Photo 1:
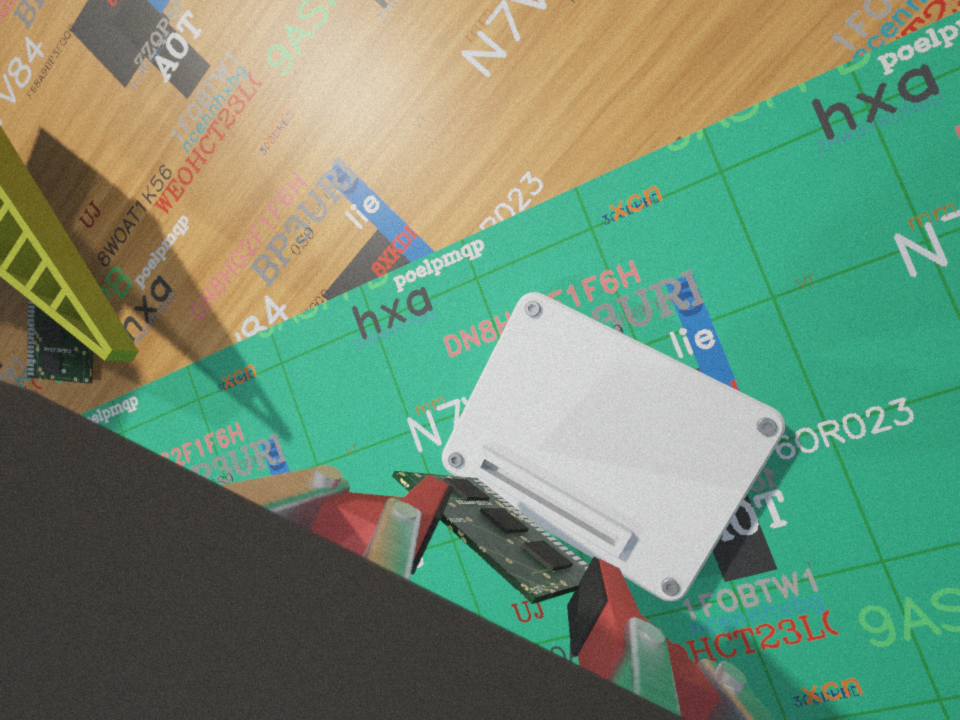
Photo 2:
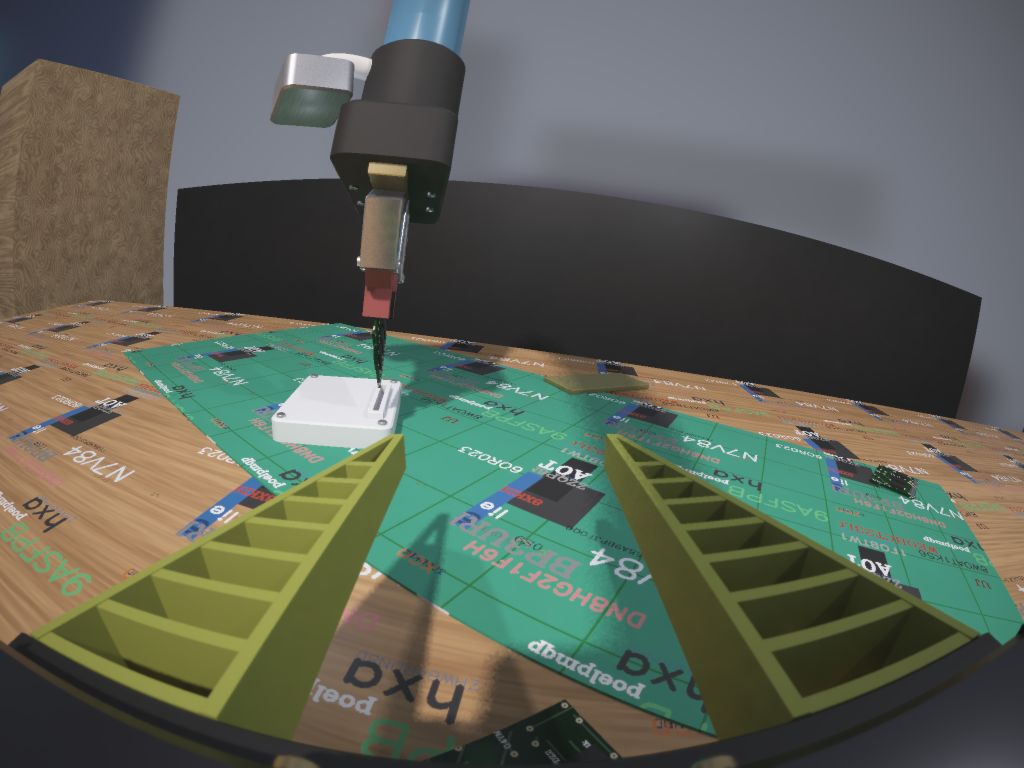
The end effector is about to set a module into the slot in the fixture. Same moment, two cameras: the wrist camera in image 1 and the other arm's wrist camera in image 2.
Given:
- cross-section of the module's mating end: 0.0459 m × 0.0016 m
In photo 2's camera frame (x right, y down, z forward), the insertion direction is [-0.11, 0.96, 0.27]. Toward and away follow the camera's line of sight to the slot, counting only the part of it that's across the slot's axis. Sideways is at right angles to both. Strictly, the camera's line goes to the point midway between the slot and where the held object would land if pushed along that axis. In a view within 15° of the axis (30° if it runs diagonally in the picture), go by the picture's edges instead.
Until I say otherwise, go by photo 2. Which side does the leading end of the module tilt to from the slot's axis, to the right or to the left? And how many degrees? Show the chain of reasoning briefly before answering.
Leading end at (382, 361)
30 mm back along its center line: (378, 317)
If it were straight, that would be at (385, 309)
The difference has a component of 5.9 px to the left
At about 1.8 px/mm, that's 5.9 / 1.8 = 3.3 mm
Its rear end leans asin(3.3 / 30) = 6° that way, so its leading end points to the right
Answer: Right, 6°
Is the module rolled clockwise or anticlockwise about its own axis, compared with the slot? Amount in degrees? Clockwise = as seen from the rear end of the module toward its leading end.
Anticlockwise, 1°
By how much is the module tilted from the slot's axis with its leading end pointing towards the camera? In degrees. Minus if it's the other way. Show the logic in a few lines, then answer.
If it were straight, the module would be seen about 76° from end-on
It's seen about 51° from end-on
Its rear end leans 76 - 51 = 25° nearer to the camera, so its leading end points further from the camera
Answer: -25
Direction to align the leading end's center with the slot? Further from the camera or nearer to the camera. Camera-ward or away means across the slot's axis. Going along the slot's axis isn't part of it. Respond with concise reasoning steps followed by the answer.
Photo 2: leading end at (382, 361), slot at (380, 396)
Photo 1: leading end at (533, 525), slot at (547, 501)
Let g be the gap along the axis, d the offset away from photo 2's camera, and s the offset to the right in photo 2
s ≈ 0.5 mm
In photo 2 it looks 20.3 mm out along the axis: 0.95 g + 0.32 d = 20.3
In photo 1 it looks -1.0 mm across the axis (right is positive): 1.0 d - 0.01 s = -1.0
Solving: g = 21.7 mm, d = -1.0 mm
Answer: Further
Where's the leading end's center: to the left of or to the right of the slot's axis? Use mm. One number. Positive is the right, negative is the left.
0.5
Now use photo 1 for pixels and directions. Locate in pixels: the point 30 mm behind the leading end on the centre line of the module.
(470, 528)
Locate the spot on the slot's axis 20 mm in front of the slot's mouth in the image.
(538, 523)
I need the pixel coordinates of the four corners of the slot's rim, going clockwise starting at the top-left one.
(484, 458), (619, 537), (614, 547), (479, 467)
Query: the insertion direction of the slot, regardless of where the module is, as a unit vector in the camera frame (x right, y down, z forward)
[0.25, -0.03, 0.97]
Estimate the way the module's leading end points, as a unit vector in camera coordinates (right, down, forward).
[0.56, 0.23, 0.79]
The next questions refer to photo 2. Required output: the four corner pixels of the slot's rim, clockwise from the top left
(381, 384), (386, 384), (378, 410), (372, 410)
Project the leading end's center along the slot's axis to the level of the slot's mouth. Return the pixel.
(381, 397)
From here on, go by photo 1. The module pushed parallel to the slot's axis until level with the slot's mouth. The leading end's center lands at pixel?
(544, 501)
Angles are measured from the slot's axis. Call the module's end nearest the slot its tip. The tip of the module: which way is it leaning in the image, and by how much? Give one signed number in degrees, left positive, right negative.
-25°
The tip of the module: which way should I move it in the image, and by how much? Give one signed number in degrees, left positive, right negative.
25°
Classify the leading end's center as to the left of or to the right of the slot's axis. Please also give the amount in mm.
Left, 1.0 mm
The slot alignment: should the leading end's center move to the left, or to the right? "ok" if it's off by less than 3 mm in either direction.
ok
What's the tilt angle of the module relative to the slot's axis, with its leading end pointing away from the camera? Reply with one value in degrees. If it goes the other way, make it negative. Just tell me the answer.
7
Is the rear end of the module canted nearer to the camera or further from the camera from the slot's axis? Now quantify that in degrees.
Nearer, 7°
